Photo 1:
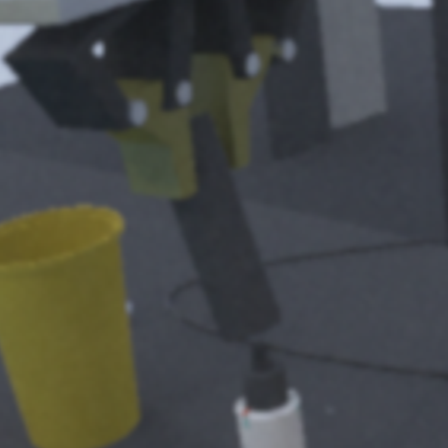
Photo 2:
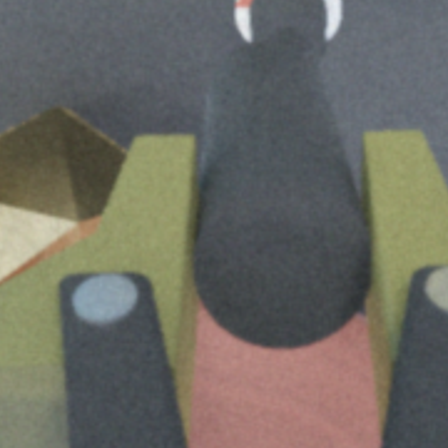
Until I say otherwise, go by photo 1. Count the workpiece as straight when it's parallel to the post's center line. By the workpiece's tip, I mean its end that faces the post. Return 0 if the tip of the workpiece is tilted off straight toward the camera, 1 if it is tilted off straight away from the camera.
0
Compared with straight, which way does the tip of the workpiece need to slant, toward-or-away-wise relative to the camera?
Away from the camera
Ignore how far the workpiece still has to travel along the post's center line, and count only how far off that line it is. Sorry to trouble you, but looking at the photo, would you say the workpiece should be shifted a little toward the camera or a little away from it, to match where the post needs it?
away
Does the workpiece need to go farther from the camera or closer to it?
Farther from the camera, by 3.0 mm.
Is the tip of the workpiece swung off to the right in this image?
Yes.
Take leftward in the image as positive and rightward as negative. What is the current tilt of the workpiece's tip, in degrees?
-12°
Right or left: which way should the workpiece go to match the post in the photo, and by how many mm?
Right, 1.1 mm
